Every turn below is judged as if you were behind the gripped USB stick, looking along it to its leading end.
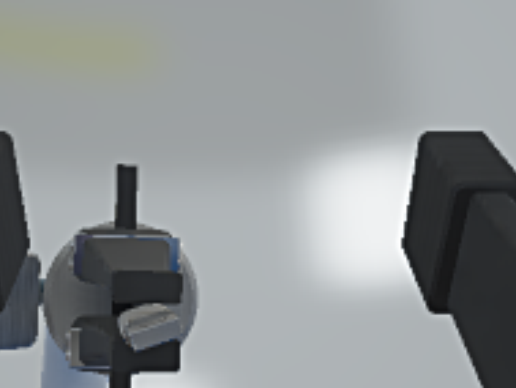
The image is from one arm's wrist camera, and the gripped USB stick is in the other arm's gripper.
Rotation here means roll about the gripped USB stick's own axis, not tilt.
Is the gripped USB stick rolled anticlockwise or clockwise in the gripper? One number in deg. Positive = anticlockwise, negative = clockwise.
-19
